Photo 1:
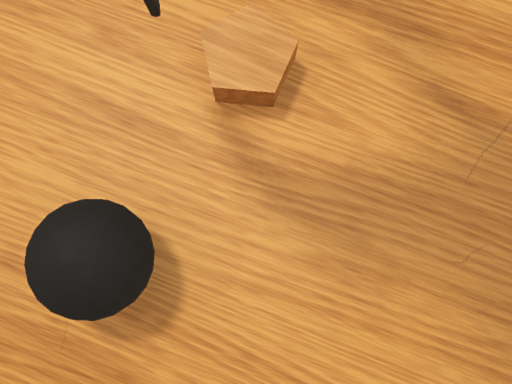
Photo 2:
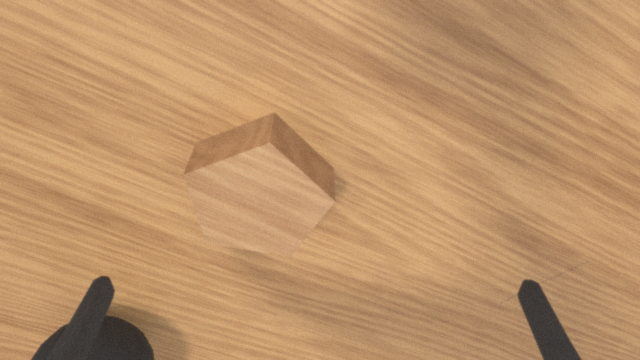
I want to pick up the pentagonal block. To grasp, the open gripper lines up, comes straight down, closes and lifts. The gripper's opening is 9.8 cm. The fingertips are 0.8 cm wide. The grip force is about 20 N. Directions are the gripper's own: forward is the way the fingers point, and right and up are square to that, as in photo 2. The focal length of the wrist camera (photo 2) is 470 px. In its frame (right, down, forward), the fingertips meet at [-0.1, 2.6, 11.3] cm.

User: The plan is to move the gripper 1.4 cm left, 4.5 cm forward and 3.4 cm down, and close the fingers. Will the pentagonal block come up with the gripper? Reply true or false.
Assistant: false
